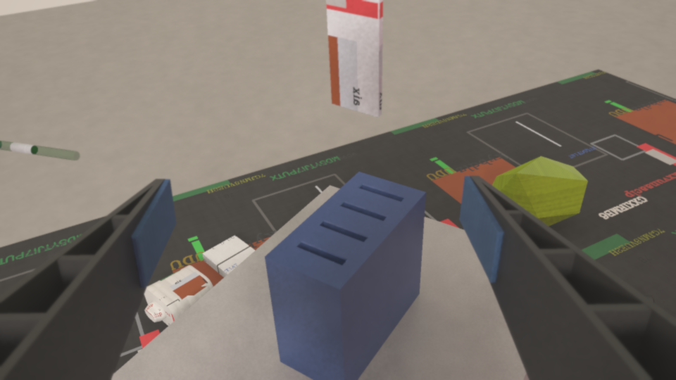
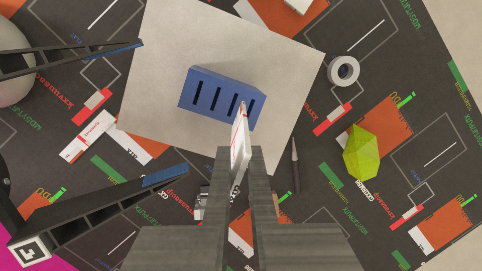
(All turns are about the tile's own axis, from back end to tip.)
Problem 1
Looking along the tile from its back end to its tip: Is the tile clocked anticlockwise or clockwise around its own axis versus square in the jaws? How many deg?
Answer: 20.7° clockwise

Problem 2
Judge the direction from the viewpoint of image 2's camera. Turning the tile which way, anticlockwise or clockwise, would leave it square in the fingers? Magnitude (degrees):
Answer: 20.7° anticlockwise

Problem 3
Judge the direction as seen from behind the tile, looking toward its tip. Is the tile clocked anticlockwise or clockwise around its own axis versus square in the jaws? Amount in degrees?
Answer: 20.7° clockwise

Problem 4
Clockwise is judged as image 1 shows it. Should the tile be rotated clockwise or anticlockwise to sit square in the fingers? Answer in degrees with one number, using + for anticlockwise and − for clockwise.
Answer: 20.7
